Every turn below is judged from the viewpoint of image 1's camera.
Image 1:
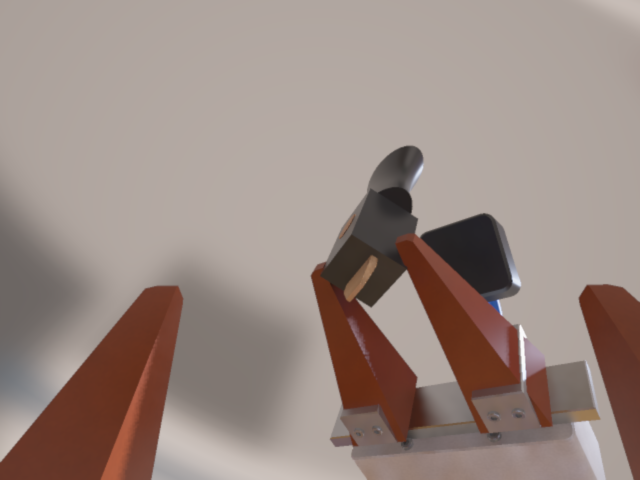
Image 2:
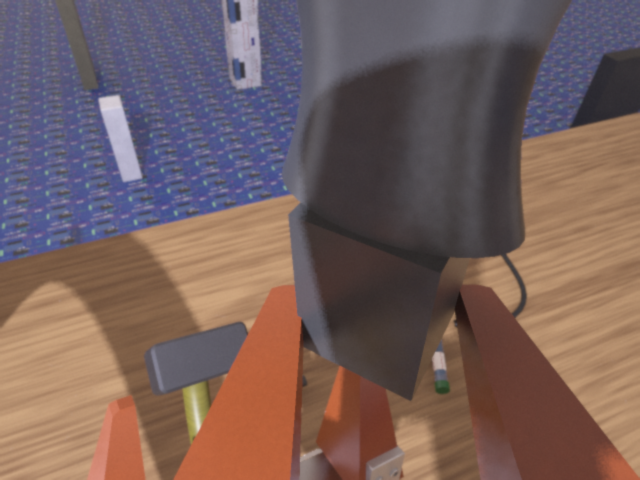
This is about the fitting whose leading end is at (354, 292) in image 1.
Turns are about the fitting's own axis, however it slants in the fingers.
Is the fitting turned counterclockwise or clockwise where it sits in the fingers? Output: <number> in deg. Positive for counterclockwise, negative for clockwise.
29.9
